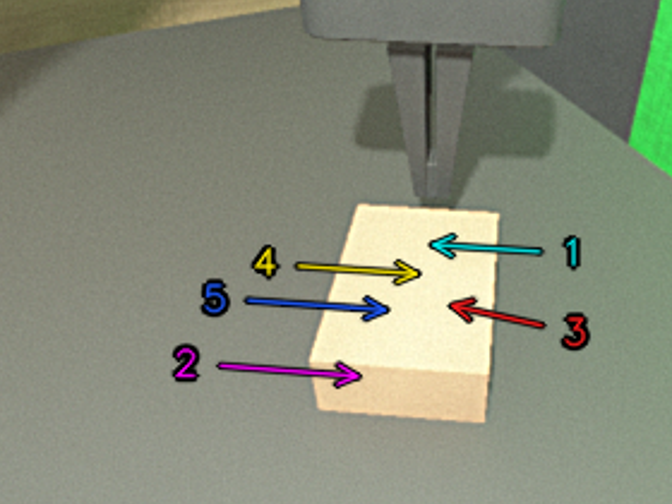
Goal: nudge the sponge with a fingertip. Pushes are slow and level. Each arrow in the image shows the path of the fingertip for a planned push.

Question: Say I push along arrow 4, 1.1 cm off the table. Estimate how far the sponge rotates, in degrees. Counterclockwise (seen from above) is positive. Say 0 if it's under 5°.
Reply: -26
